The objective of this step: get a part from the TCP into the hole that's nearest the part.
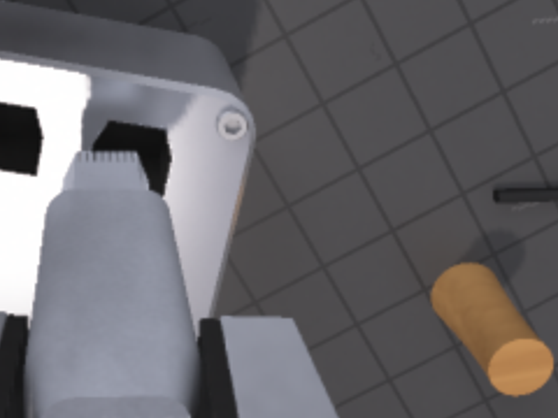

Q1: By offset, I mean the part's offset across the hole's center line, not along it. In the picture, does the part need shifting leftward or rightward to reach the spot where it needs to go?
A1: It needs shifting rightward.
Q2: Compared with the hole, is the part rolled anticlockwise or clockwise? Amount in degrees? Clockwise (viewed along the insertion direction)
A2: anticlockwise, 9°
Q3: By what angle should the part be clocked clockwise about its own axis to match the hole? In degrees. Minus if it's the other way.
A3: 9
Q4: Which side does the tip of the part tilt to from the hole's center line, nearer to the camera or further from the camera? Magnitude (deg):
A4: 0°
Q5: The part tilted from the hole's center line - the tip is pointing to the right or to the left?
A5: left
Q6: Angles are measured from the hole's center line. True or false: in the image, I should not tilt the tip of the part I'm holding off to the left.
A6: True
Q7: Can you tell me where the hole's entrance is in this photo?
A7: [131, 158]
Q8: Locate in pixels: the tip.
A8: [104, 186]
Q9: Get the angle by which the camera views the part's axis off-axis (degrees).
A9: 27°
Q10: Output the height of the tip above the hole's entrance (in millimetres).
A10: 12 mm
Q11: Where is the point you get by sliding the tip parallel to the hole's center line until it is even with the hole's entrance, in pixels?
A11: [106, 155]
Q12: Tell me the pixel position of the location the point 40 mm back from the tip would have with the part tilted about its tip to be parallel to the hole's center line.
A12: [95, 350]
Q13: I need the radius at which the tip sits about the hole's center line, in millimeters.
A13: 4 mm
